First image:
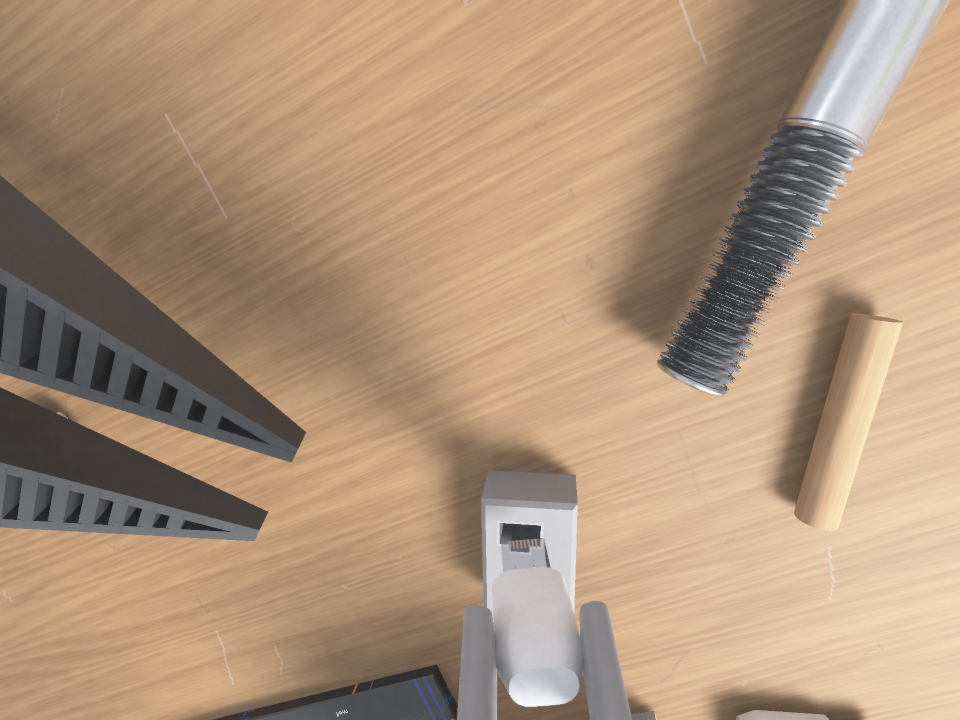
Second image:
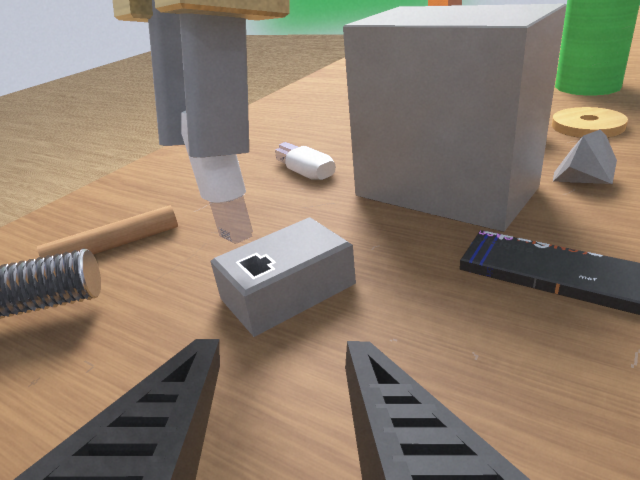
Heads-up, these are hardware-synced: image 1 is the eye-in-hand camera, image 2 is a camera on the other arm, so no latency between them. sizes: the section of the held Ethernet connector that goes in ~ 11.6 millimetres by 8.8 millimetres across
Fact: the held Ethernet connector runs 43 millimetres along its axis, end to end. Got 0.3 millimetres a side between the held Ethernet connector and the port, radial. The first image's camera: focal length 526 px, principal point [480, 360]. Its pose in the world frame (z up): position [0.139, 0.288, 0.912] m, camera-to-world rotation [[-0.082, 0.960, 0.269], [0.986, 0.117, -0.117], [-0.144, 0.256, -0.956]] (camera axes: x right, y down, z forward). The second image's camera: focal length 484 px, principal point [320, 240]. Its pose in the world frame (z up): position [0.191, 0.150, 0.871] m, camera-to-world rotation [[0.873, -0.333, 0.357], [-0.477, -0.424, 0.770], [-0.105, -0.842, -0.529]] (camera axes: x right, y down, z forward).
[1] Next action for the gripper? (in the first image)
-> Swing the held Ethernet connector's rear end 9° left, pivoting on its tip. Turn it 4° clockwise, as seen from its rear end. Move the held Ethernet connector 1.3 mm left and 4.1 mm away from the camera. Then guide it straight in.
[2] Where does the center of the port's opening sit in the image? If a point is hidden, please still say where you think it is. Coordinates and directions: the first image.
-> [519, 534]
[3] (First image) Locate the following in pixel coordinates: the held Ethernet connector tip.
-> [523, 549]
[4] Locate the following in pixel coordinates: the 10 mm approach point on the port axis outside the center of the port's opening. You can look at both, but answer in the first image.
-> [517, 555]
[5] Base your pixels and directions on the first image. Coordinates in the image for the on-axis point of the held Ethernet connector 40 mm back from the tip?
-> [542, 674]
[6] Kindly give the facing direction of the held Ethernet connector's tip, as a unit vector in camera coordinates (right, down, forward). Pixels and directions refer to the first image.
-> [-0.01, -0.26, 0.97]
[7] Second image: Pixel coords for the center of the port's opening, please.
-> [255, 265]
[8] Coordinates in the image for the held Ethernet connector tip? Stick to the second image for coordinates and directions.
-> [235, 236]
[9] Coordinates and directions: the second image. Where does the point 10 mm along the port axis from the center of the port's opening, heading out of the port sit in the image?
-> [249, 241]
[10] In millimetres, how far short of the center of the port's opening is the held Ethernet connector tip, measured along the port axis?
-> 12.9 mm
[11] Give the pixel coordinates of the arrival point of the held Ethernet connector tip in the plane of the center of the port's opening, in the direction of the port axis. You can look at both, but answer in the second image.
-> [243, 267]
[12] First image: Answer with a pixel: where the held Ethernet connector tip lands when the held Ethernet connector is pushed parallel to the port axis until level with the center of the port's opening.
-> [525, 523]
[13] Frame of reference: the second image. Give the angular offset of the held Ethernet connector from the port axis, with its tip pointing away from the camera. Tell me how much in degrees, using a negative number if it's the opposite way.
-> -9
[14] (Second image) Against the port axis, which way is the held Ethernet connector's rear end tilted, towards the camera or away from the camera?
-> away
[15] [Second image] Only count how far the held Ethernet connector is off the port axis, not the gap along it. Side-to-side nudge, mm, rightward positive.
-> 4.3 mm
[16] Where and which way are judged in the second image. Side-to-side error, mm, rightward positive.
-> -4.3 mm
